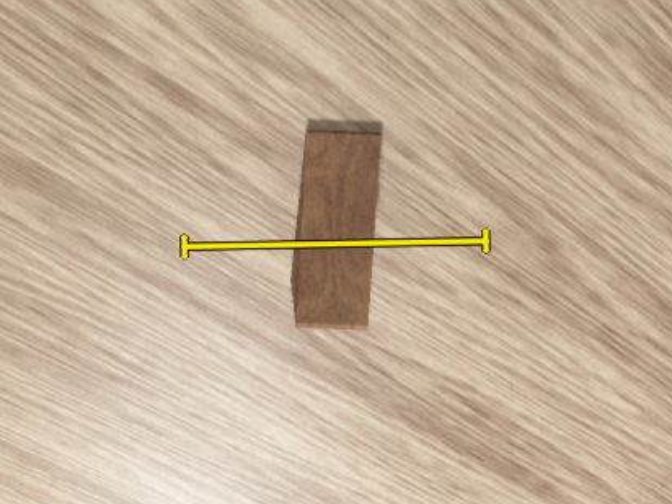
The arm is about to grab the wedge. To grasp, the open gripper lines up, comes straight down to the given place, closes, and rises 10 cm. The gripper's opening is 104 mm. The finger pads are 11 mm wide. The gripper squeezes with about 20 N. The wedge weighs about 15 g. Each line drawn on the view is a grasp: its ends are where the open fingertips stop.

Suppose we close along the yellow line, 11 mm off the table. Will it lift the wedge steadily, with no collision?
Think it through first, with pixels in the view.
Open fingertips: (184, 246) and (485, 241)
Way in: clear.
The fingers overlap it by 12 mm from their tips.
Width at the pads: 24 mm
Once gripped, the pads press on it head-on.
Weight: about 15 g
Center of mass: (332, 245), 1 mm horizontally from the middle of where it's gripped
The pads can hold that.
Answer: Yes
